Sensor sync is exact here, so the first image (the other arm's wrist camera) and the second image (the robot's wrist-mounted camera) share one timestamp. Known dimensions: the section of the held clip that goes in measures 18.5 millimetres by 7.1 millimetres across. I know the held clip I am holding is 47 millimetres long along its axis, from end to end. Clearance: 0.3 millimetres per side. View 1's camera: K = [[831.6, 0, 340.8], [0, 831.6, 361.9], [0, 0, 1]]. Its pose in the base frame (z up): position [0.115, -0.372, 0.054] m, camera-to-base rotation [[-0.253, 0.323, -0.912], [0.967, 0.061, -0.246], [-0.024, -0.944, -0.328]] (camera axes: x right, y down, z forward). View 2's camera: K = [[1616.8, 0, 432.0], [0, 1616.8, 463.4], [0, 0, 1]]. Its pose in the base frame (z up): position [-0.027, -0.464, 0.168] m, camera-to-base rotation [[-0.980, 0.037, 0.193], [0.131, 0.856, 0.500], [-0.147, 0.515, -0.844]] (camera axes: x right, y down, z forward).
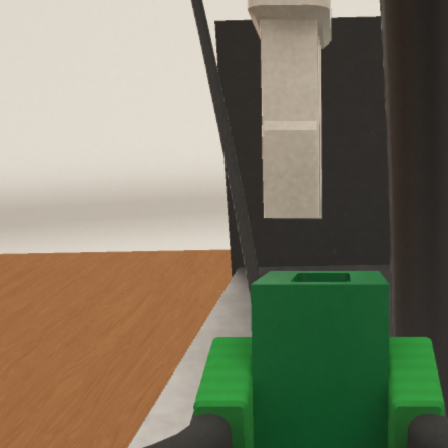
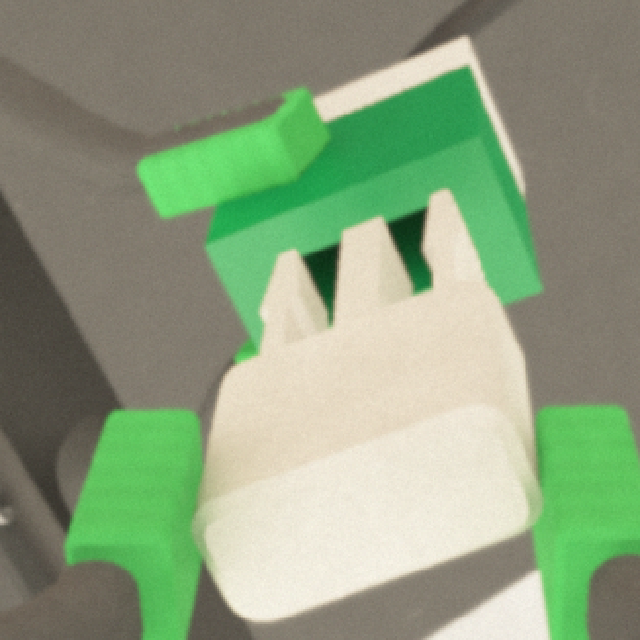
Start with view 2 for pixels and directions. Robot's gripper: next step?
Shift the held clip 4.3 mm away from the viewer. Then push it straight in.
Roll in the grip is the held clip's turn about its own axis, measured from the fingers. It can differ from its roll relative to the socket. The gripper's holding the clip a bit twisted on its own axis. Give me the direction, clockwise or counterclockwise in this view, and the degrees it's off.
Counterclockwise, 22°
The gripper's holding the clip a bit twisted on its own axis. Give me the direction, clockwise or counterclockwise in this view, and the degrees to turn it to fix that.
Clockwise, 22°
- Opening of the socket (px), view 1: (322, 276)
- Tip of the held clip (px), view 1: (295, 218)
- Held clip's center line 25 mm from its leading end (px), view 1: (292, 27)
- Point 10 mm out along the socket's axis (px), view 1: (322, 202)
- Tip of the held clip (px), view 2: (377, 257)
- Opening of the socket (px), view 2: (374, 268)
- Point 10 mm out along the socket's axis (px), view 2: (373, 310)
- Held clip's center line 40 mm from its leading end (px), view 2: (368, 473)
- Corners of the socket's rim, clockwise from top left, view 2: (267, 269), (452, 196), (482, 267), (300, 337)
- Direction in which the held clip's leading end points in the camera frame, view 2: [-0.01, -0.48, 0.88]
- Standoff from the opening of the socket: 7.9 mm
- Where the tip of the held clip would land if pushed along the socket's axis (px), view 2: (378, 226)
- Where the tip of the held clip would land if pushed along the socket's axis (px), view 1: (295, 275)
